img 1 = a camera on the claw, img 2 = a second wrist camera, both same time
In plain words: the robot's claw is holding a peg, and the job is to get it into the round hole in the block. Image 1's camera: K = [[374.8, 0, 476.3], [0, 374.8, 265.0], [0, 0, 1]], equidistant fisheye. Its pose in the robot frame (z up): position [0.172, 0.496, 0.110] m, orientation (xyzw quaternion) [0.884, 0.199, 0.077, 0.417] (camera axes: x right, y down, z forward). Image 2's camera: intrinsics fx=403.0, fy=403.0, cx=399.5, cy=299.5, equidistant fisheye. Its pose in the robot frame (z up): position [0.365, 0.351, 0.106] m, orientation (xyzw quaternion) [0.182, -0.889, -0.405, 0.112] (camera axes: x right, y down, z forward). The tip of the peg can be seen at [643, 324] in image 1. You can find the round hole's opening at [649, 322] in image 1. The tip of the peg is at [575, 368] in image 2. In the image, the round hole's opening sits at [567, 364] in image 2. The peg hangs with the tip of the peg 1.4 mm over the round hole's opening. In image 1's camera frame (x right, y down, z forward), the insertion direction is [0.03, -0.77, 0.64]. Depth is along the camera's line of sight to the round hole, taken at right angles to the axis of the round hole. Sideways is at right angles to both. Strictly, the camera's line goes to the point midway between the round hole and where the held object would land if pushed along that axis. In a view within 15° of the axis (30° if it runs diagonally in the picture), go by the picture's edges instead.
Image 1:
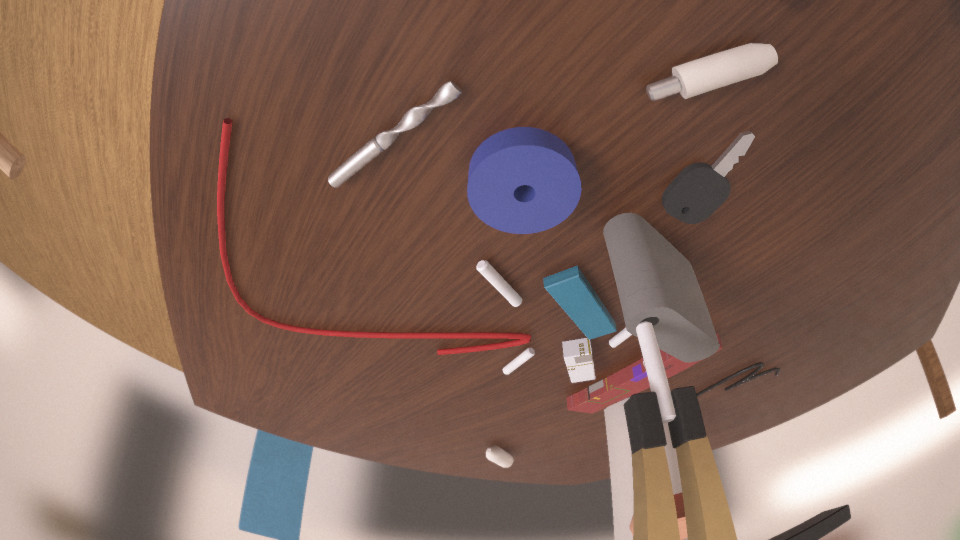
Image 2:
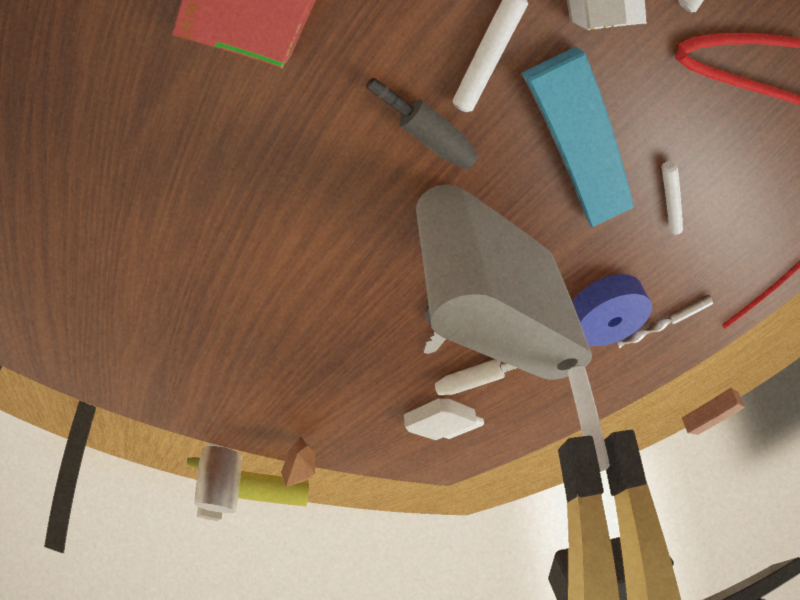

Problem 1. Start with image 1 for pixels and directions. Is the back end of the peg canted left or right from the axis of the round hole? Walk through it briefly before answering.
Tip at [643, 324]
30 mm back along its center line: [664, 406]
If it were straight, that would be at [660, 406]
The difference has a component of 3.7 px right
At about 3.17 px/mm, that's 3.7 / 3.17 = 1.2 mm
Its back end leans asin(1.2 / 30) = 2° that way, so its tip points left
Answer: right
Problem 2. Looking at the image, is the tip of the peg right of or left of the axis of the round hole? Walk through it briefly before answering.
Tip at [643, 324], round hole at [649, 322]
Gap along the axis ≈ 1.4 mm
Pushed straight in, it lands at [642, 321]
Its miss has a component of 6.4 px left
Scale that way ≈ 2.8 px/mm
Offset = 6.4 / 2.8 = 2.3 mm
Answer: left
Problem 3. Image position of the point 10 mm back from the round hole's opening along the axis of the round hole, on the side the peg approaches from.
[655, 347]
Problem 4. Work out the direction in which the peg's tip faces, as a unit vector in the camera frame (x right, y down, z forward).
[-0.01, -0.76, 0.64]
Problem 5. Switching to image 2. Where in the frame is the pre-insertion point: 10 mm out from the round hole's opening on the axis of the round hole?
[575, 391]
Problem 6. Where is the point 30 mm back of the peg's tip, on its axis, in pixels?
[597, 454]
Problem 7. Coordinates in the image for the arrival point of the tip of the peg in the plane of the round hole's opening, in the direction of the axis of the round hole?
[574, 364]
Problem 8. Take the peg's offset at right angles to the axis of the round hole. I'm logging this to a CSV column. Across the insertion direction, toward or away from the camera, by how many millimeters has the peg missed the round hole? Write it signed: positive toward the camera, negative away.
-2.2
